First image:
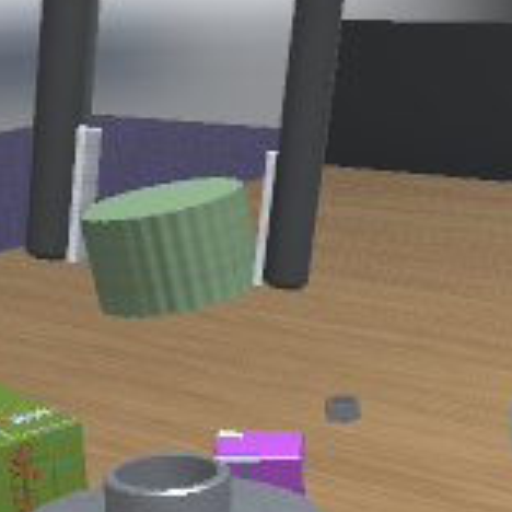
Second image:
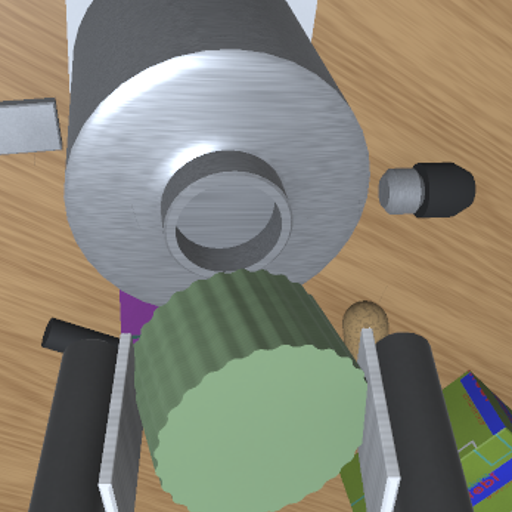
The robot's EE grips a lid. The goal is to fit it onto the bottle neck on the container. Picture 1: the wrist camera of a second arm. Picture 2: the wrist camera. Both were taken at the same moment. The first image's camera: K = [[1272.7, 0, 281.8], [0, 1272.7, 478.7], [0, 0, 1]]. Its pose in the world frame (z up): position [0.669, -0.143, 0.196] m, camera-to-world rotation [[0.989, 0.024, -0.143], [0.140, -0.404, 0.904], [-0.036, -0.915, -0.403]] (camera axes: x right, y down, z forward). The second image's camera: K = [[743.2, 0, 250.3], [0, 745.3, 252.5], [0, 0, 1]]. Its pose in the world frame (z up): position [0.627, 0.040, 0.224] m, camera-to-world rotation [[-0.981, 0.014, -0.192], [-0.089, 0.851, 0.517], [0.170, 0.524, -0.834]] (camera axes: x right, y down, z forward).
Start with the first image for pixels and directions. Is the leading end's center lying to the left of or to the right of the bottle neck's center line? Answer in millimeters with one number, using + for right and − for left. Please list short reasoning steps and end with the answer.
Leading end at (180, 291), bottle neck at (166, 471)
Gap along the axis ≈ 43.1 mm
Pushed straight on, it lands at (189, 475)
Its miss has a component of 22.8 px right
Scale that way ≈ 4.3 px/mm
Offset = 22.8 / 4.3 = 5.3 mm
Answer: +5.3
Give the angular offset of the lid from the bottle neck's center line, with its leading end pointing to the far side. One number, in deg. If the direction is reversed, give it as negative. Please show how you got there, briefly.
If it were straight, the lid would be seen about 80° from end-on
It's seen about 76° from end-on
Its rear end leans 80 - 76 = 4° to the near side, so its leading end points to the far side
Answer: +4
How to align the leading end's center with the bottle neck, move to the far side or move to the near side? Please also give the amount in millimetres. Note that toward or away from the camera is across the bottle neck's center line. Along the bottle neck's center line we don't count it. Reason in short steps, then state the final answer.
The first image: leading end at (180, 291), bottle neck at (166, 471)
The second image: leading end at (230, 354), bottle neck at (229, 229)
Let g be the gap along the axis, d the offset away from the first image's camera, and s the offset to the right in the first image
s ≈ 5.3 mm
In the first image it looks 39.6 mm out along the axis: 0.95 g + 0.31 d = 39.6
In the second image it looks 21.7 mm out along the axis: 0.59 g + 0.81 d - 0.04 s = 21.7
Solving: g = 43.1 mm, d = -4.3 mm
Answer: far side, 4.3 mm
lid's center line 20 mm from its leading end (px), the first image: (161, 202)
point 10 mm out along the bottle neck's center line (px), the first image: (164, 430)
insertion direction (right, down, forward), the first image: [0.02, 0.95, 0.32]
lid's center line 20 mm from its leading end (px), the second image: (266, 433)
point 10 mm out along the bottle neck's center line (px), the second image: (235, 255)
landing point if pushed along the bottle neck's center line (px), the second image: (203, 219)
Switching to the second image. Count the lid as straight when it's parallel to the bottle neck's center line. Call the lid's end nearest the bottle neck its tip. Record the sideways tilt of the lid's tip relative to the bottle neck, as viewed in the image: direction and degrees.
Left, 9°
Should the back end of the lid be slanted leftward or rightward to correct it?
It should be slanted leftward.
